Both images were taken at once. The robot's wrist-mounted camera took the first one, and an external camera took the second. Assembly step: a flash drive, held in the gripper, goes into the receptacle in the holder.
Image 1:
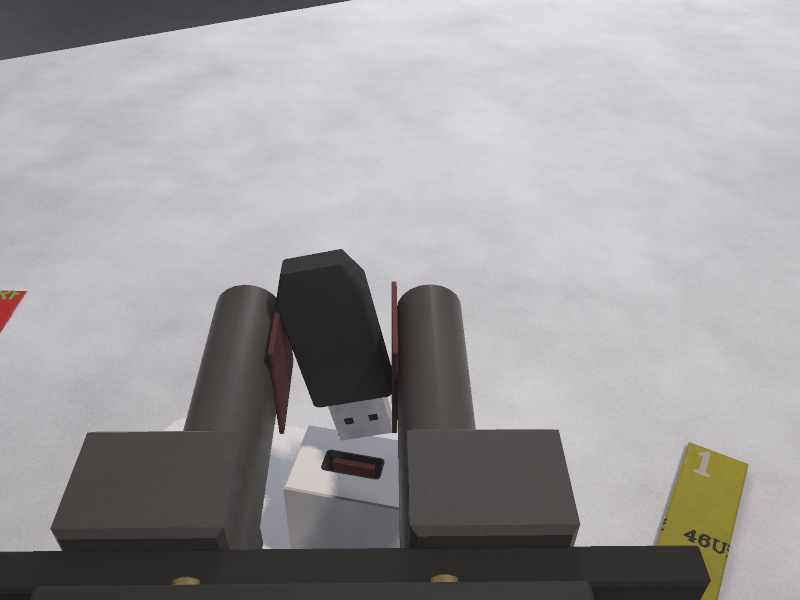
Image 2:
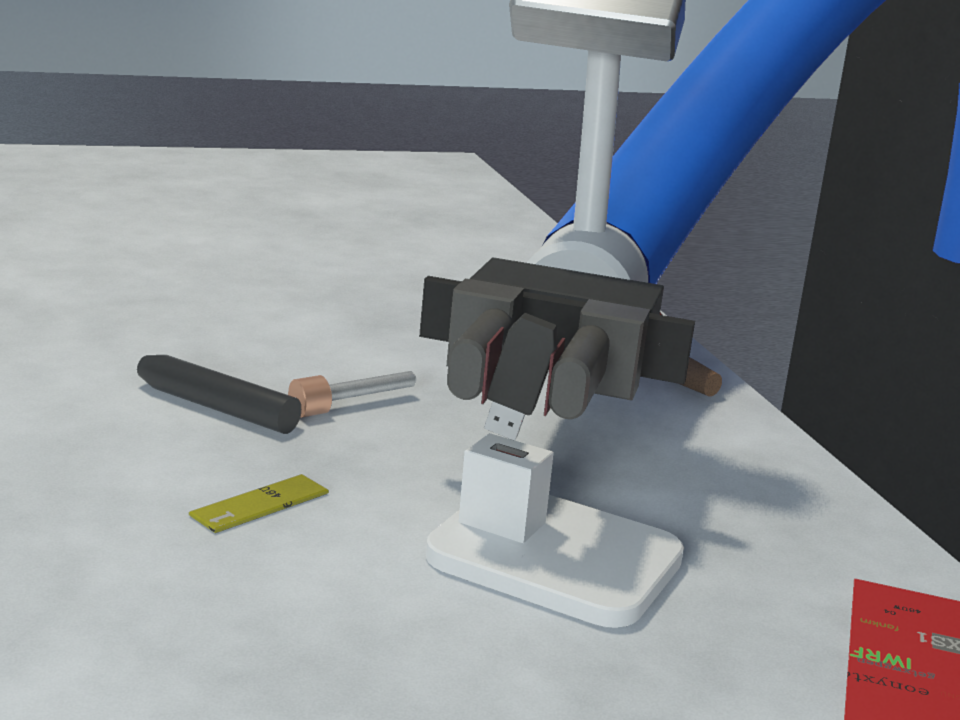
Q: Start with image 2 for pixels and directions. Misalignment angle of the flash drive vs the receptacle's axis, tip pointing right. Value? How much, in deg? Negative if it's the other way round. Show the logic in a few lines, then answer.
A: Tip at (500, 432)
30 mm back along its center line: (525, 359)
If it were straight, that would be at (508, 353)
The difference has a component of 18.0 px right
At about 2.91 px/mm, that's 18.0 / 2.91 = 6.2 mm
Its rear end leans asin(6.2 / 30) = 12° that way, so its tip points left
Answer: -12

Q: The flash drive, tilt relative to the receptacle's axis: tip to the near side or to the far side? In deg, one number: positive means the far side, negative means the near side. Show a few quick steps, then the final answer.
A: If it were straight, the flash drive would be seen about 66° from end-on
It's seen about 61° from end-on
Its rear end leans 66 - 61 = 5° to the near side, so its tip points to the far side
Answer: 5

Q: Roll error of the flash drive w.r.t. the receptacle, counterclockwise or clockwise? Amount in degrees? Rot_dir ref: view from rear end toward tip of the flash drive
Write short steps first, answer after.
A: Across its tip, its midline runs from (484, 425) to (516, 438)
Matched to the receptacle, that would run from (486, 424) to (515, 440)
So it's rolled about 13° counterclockwise
Answer: counterclockwise, 13°

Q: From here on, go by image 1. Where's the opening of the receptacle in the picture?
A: (353, 464)

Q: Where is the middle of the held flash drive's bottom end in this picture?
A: (367, 429)

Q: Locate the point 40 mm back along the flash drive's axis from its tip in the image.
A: (319, 283)

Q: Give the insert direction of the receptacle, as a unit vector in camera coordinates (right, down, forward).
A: [-0.02, 0.78, 0.62]

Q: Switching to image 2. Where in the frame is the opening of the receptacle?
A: (509, 450)

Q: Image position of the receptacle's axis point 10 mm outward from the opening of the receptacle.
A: (512, 425)

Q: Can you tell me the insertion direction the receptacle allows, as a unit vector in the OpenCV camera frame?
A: [-0.08, 0.93, 0.36]

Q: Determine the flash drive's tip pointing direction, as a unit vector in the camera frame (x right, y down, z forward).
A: [-0.28, 0.86, 0.44]

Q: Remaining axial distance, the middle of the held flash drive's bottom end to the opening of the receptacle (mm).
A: 7.9 mm

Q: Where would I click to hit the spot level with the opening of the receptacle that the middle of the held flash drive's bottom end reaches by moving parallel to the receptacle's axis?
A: (498, 452)

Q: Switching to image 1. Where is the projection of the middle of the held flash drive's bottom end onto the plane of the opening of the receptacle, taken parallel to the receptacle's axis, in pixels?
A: (367, 453)
